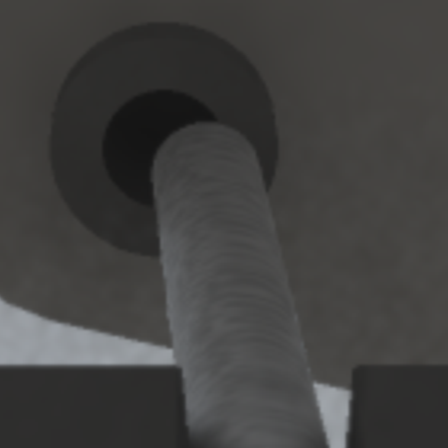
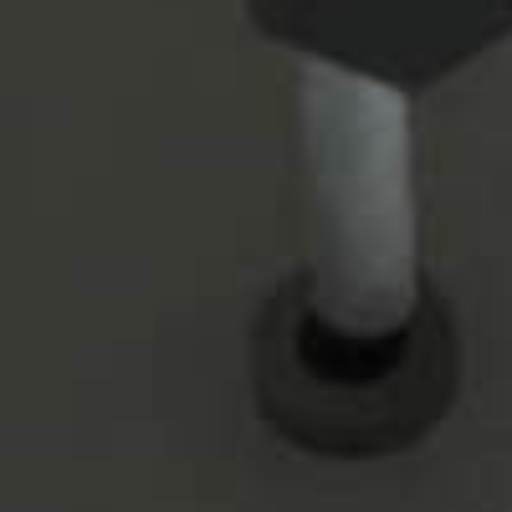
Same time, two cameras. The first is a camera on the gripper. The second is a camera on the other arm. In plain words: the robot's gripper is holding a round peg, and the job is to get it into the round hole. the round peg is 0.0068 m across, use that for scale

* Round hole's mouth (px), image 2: (352, 339)
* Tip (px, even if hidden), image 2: (365, 303)

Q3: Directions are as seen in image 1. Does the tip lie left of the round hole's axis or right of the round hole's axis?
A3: Right
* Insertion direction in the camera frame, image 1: [-0.03, -0.37, 0.93]
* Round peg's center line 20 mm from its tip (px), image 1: (228, 297)

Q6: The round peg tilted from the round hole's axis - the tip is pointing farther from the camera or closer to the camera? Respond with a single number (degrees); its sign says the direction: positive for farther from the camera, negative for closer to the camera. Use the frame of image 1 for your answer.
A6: -4
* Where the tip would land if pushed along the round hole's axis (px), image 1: (205, 168)
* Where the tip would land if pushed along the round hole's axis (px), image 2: (365, 306)
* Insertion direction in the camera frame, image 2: [0.05, 0.65, 0.76]
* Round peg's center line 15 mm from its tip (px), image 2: (358, 161)

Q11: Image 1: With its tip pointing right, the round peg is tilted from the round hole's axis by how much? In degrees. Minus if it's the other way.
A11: -3

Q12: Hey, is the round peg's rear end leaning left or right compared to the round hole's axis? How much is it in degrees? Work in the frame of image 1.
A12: 3 degrees right
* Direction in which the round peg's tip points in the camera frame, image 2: [-0.01, 0.69, 0.72]
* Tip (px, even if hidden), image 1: (205, 170)
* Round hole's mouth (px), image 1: (163, 149)

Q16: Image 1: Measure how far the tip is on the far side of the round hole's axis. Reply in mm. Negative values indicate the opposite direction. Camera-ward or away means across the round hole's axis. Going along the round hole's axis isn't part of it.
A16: +1.3

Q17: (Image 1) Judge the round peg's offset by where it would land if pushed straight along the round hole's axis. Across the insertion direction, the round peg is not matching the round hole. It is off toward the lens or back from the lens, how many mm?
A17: Back from the lens, 1.3 mm.

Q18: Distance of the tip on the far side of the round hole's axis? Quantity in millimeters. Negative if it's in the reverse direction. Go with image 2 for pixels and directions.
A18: +2.6

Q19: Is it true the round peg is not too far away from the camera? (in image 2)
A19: No

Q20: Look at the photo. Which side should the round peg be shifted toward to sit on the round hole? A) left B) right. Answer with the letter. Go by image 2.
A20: A

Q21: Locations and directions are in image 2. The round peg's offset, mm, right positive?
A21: 1.3 mm
